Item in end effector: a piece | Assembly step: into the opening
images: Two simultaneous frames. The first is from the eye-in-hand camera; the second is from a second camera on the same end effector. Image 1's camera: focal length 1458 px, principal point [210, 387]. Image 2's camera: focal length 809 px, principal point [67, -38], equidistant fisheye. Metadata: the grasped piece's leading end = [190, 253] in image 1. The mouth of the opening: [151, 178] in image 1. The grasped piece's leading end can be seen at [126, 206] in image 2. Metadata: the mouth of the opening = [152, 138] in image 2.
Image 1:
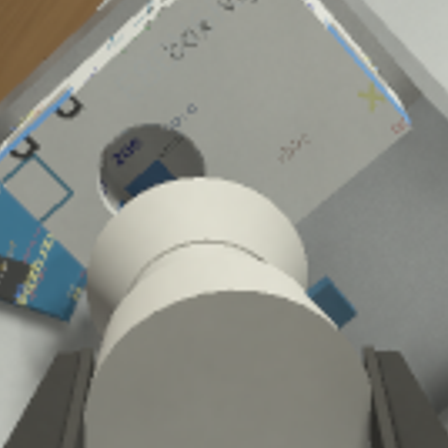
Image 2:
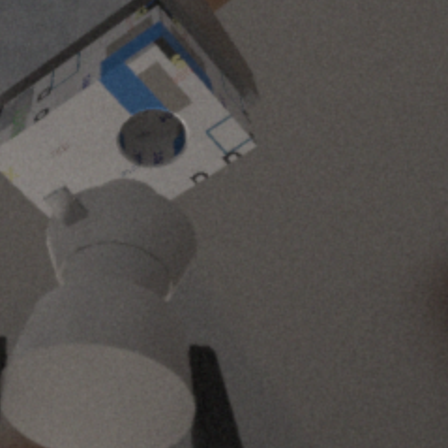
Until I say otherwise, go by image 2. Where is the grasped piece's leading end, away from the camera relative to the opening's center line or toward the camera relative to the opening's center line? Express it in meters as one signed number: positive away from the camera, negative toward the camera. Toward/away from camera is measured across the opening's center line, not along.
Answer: -0.0023
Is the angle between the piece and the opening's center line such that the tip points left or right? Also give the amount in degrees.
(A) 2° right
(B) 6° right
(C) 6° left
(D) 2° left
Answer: B
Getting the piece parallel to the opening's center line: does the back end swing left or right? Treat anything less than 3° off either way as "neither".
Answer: Right
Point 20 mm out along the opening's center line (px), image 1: [144, 227]
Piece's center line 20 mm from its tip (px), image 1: [205, 318]
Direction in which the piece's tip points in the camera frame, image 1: [-0.09, -0.44, 0.89]
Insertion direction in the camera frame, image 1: [0.01, -0.44, 0.90]
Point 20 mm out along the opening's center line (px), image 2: [156, 199]
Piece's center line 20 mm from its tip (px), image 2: [115, 283]
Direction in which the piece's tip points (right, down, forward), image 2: [0.15, -0.37, 0.92]
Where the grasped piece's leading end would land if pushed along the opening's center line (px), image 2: [125, 130]
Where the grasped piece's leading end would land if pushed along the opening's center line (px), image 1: [194, 189]
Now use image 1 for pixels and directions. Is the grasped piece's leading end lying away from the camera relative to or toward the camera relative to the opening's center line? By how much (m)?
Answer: 0.0010 m away
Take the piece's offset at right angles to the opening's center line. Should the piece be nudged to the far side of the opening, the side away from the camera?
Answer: No
